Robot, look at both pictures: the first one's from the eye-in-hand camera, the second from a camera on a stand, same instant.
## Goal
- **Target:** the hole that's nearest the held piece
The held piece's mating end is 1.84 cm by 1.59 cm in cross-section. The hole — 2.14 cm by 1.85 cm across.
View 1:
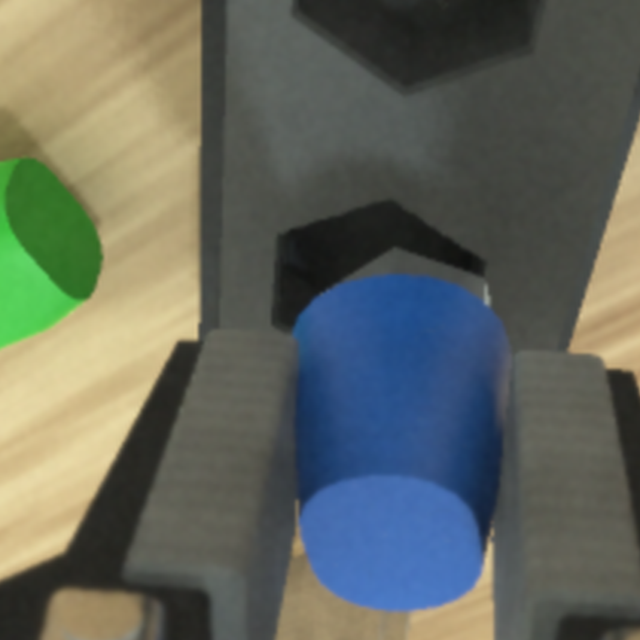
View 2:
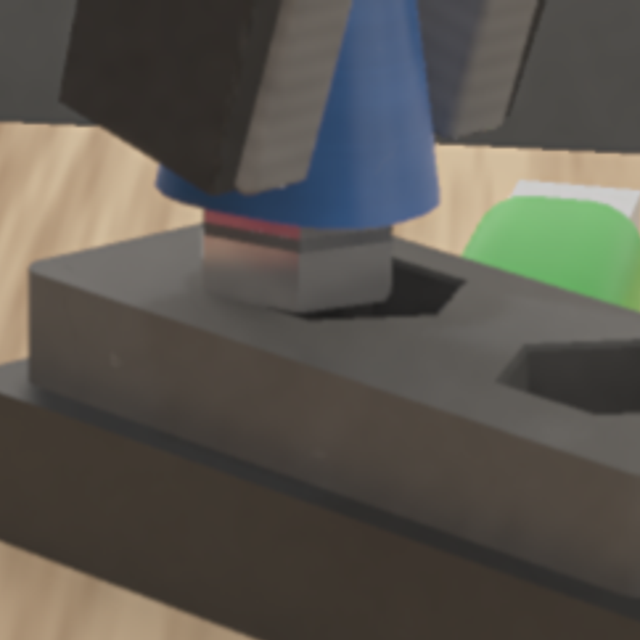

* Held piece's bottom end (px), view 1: [409, 319]
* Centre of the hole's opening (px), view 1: [375, 294]
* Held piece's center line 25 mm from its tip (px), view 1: [394, 517]
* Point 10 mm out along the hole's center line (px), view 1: [368, 367]
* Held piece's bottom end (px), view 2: [295, 282]
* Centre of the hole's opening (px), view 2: [342, 285]
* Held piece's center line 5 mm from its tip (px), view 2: [296, 226]
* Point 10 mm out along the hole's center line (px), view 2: [346, 173]
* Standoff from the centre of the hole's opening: 0 mm
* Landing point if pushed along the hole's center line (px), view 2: [295, 286]
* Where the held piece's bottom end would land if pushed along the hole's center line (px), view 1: [409, 317]

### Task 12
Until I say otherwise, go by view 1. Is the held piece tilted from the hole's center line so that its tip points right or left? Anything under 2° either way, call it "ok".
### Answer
ok

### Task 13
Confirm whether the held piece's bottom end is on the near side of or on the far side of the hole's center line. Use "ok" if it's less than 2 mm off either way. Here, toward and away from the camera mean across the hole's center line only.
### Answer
Far side

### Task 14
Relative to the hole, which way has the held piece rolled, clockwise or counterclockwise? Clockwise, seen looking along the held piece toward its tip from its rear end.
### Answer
Counterclockwise

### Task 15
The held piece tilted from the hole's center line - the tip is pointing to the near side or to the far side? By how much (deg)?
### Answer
0°

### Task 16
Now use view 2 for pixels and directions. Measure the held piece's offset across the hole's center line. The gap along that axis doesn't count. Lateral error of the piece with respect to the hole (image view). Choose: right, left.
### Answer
Left
